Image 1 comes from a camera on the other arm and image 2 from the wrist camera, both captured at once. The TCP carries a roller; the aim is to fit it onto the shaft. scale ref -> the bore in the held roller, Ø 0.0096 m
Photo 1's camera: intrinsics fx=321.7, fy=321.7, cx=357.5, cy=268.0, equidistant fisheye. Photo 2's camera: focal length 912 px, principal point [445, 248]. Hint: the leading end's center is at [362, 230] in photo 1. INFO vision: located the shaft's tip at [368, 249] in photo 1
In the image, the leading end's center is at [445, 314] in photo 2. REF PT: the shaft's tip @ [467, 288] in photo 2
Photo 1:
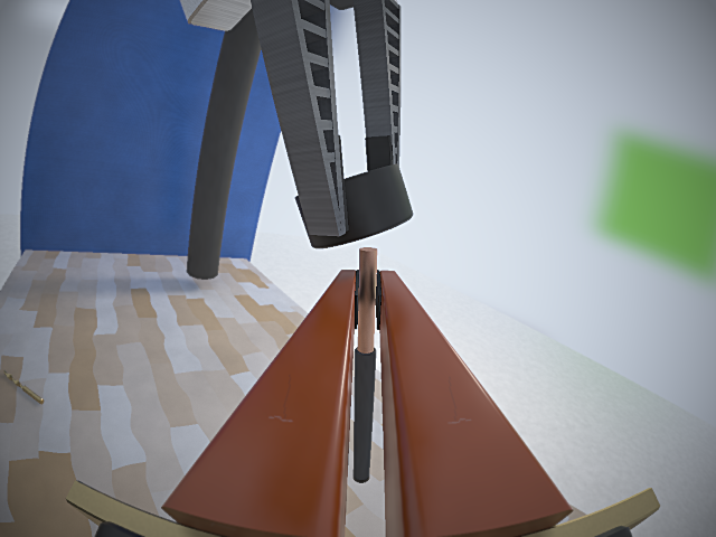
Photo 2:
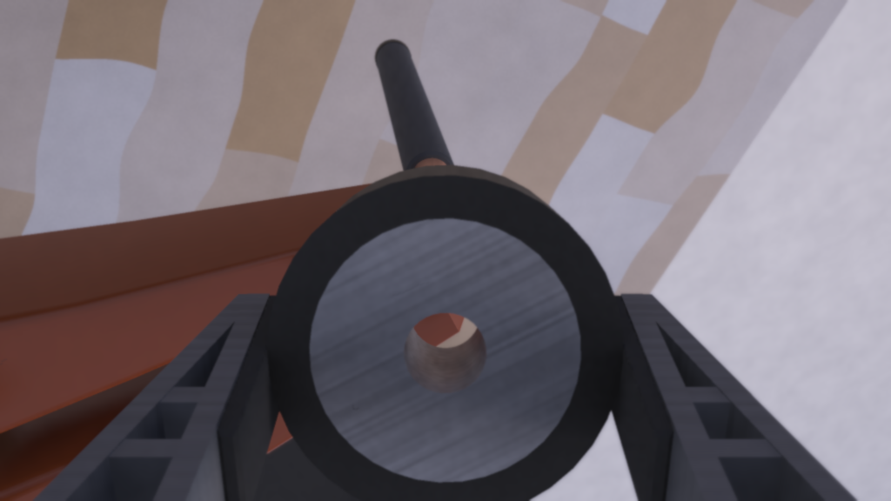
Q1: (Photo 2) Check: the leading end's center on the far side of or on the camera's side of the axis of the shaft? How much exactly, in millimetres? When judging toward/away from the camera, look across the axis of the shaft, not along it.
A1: Camera's side, 1.7 mm

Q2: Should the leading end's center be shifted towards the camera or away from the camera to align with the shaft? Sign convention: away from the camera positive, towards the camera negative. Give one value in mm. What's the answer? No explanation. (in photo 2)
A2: +1.7

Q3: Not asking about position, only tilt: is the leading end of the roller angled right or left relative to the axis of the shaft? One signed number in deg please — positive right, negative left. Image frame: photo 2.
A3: +3

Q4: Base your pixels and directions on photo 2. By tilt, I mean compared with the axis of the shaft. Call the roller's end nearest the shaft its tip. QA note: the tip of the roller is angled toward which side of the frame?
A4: Right

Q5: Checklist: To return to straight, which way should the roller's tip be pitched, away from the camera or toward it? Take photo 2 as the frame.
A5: The tip should be pitched 19° toward the camera.

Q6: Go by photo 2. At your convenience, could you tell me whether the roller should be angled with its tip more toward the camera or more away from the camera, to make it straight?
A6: Toward
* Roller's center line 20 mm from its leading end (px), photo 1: [346, 181]
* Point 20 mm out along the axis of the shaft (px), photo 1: [369, 199]
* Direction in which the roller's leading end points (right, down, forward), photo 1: [0.31, 0.92, 0.24]
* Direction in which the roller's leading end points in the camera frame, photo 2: [0.00, -0.15, 0.99]
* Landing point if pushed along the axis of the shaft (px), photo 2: [438, 286]
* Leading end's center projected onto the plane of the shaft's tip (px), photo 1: [362, 250]

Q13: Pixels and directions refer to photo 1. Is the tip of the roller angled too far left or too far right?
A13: Too far right

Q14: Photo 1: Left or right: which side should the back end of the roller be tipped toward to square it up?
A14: Right
